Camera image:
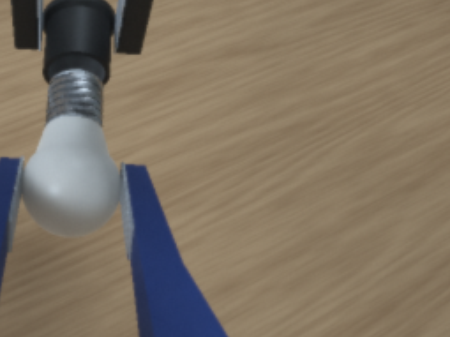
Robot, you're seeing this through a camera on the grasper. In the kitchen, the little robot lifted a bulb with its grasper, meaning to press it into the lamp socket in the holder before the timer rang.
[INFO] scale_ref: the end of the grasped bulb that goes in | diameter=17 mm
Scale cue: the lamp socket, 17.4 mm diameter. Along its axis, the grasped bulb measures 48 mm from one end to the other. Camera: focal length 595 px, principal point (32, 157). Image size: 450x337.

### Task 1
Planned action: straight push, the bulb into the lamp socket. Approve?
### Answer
Yes. It's lined up and straight, so guide it straight in.
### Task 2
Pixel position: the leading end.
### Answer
(75, 85)
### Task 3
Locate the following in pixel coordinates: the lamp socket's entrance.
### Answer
(76, 73)
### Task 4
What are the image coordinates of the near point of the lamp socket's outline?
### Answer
(77, 55)
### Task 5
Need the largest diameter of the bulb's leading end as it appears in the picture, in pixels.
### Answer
51 px
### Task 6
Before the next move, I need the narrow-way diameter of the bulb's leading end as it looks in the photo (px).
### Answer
31 px
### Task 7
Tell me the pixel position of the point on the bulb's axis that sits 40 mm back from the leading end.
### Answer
(70, 204)
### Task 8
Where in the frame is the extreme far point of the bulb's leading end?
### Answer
(75, 100)
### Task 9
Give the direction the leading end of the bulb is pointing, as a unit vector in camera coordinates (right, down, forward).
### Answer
[0.07, -0.86, 0.51]
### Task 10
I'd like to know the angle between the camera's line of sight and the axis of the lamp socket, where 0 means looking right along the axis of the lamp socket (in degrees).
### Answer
51°
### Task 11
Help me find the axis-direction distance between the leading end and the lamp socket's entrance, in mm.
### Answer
4.6 mm
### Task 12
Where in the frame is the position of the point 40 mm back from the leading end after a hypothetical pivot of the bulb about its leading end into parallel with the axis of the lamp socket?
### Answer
(70, 204)
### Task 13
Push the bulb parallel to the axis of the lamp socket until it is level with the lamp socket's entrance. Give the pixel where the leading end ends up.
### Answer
(76, 73)
